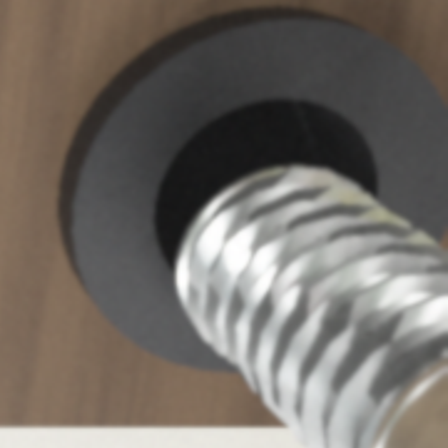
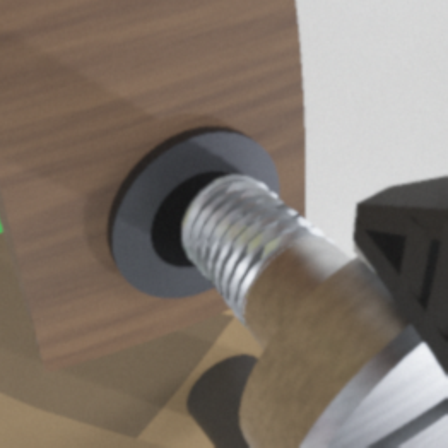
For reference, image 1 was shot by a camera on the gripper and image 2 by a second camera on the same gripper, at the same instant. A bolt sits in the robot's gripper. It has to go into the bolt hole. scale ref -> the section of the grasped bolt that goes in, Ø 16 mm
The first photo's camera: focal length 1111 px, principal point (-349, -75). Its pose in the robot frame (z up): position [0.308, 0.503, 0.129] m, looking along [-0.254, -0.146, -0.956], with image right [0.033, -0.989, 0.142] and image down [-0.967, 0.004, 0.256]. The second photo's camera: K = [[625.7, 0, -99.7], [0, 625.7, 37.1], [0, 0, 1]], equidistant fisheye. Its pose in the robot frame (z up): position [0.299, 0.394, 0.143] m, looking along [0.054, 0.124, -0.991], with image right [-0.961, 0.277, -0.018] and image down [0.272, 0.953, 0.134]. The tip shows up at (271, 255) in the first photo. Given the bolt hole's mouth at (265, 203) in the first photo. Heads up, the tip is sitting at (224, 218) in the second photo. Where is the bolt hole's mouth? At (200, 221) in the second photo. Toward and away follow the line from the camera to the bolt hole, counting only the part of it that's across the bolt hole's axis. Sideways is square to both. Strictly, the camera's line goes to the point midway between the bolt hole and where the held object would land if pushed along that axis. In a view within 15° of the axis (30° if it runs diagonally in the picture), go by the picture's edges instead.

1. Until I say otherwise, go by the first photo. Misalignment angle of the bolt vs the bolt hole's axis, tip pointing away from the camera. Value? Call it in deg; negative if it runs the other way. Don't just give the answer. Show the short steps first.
If it were straight, the bolt would be seen about 43° from end-on
It's seen about 45° from end-on
Its back end leans 45 - 43 = 2° further from the camera, so its tip points nearer to the camera
So: -2

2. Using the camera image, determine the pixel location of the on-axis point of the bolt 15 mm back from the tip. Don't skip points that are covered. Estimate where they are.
(419, 385)

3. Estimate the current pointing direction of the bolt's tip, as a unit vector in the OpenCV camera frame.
[-0.08, -0.26, 0.96]

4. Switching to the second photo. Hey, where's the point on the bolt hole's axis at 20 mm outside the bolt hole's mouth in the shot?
(261, 292)

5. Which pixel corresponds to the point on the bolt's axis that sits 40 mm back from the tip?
(375, 377)

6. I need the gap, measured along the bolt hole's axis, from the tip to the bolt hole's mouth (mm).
1.7 mm

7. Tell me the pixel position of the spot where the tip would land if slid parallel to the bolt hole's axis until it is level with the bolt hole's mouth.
(219, 213)

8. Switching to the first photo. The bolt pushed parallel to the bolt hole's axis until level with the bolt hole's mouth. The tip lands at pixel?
(258, 243)

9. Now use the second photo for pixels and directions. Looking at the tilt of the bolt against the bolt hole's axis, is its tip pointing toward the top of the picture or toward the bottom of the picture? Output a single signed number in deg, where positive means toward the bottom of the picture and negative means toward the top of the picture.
+1

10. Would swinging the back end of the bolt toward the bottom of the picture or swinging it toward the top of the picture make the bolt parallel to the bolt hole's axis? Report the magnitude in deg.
Down, 1°
